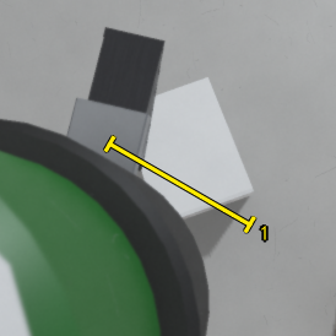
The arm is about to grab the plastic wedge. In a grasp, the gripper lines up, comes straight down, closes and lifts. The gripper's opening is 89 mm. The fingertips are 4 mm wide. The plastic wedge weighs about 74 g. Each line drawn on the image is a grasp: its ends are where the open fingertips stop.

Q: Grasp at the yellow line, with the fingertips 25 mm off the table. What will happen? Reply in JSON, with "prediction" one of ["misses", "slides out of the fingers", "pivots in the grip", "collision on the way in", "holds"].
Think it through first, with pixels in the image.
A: Open fingertips: [109, 143] and [249, 224]
Way in: clear.
The fingers overlap it by 13 mm from their tips.
They meet a corner or a slope.
That's too steep for friction to hold.
Answer: {"prediction": "slides out of the fingers"}
